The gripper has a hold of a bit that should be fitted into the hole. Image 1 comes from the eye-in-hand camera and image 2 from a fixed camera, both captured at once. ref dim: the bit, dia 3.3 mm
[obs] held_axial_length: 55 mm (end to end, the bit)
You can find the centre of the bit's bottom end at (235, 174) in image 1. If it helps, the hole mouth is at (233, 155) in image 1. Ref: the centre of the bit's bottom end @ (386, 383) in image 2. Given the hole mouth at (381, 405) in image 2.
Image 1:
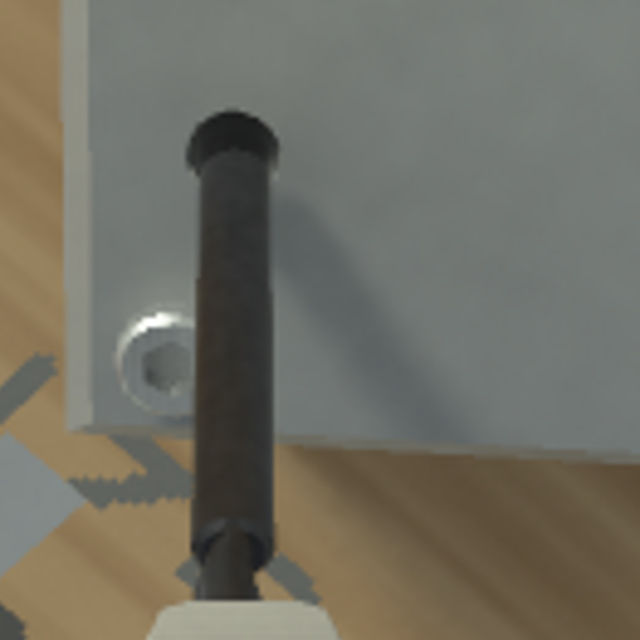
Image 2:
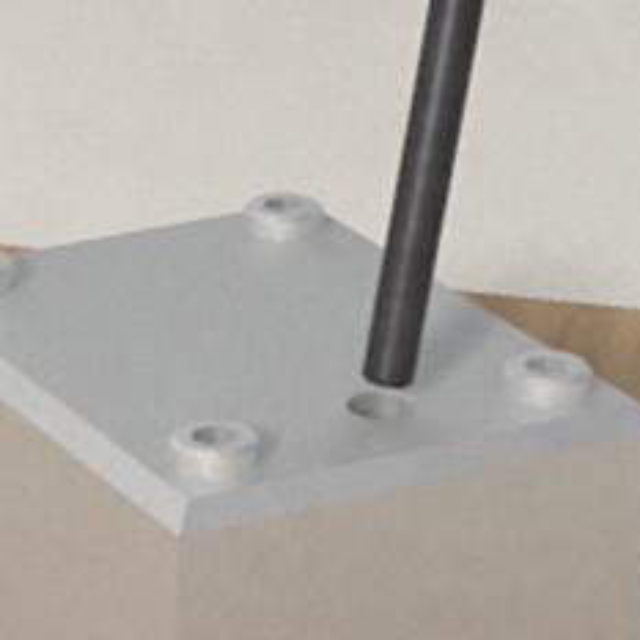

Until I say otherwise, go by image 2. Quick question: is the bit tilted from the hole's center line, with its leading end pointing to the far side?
no
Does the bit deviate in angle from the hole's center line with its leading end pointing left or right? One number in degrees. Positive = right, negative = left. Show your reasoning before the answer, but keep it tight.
Leading end at (386, 383)
20 mm back along its center line: (448, 49)
If it were straight, that would be at (404, 59)
The difference has a component of 43.8 px right
At about 17.03 px/mm, that's 43.8 / 17.03 = 2.6 mm
Its tail end leans asin(2.6 / 20) = 7° that way, so its leading end points left
=> -7
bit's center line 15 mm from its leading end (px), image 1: (233, 390)
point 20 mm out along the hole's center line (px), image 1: (189, 360)
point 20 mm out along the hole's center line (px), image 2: (399, 83)
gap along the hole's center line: 1.3 mm
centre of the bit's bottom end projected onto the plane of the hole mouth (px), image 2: (385, 403)
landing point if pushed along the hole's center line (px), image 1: (237, 163)
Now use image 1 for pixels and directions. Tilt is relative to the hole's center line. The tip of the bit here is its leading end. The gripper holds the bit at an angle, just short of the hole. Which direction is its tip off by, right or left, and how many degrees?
Left, 7 degrees
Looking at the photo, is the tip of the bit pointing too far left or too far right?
It's pointing too far left.
